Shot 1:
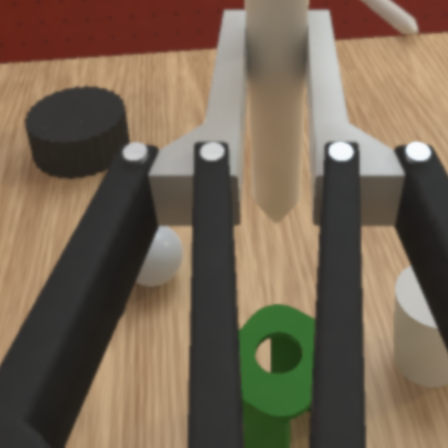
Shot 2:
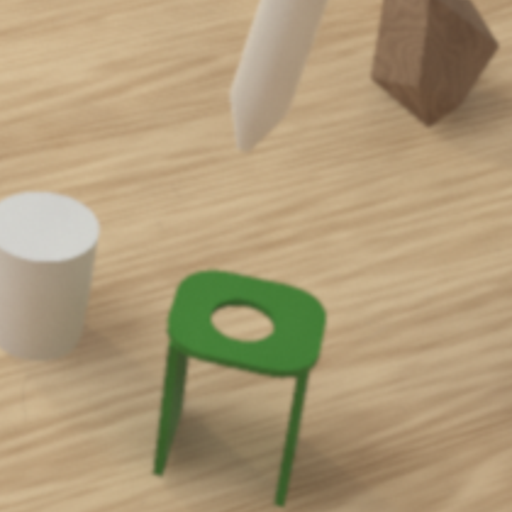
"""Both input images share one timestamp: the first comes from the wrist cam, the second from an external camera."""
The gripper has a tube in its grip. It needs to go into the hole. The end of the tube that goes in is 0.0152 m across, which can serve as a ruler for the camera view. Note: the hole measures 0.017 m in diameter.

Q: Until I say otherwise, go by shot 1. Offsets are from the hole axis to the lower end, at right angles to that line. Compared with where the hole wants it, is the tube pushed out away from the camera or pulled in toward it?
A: Pushed out

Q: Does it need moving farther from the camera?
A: No.

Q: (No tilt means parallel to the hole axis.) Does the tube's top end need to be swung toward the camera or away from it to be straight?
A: The top end needs to be swung away from the camera.

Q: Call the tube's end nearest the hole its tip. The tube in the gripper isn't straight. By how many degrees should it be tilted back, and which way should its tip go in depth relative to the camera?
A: 11°, tip toward the camera

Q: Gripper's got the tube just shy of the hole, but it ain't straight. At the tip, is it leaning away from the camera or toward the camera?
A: Away
